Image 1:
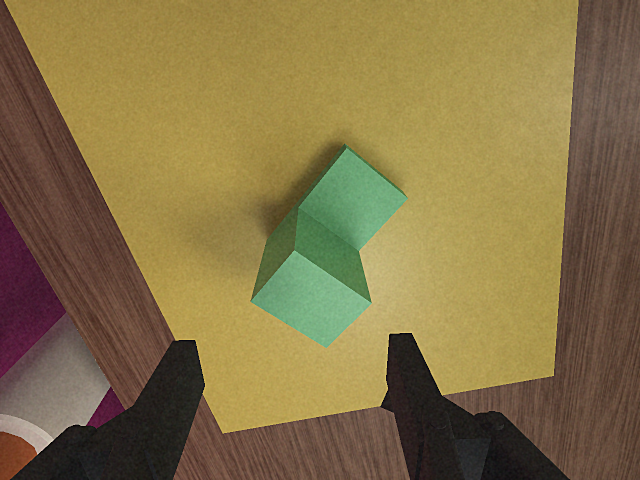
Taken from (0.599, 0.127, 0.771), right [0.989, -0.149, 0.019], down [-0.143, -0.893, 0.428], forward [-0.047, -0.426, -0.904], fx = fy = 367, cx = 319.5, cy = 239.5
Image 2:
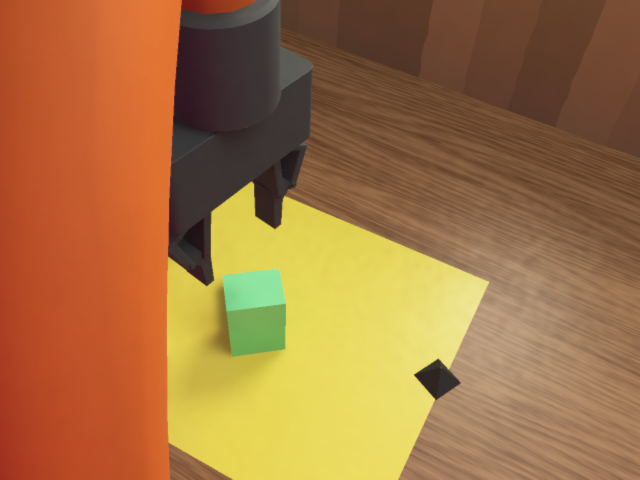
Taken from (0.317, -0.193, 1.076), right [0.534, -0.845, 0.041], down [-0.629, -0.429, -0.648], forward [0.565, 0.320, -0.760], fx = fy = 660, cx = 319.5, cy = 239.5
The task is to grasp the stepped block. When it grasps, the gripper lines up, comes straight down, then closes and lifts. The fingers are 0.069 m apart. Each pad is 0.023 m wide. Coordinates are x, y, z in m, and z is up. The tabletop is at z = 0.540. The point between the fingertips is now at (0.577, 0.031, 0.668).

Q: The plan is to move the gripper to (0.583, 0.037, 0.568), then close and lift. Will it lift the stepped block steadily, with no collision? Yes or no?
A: No

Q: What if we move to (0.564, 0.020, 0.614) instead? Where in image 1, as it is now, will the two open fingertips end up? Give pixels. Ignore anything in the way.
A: (210, 307) and (344, 303)

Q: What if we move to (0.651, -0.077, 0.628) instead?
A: (397, 436) and (515, 432)

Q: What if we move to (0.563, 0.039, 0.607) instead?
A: (203, 269) and (337, 264)
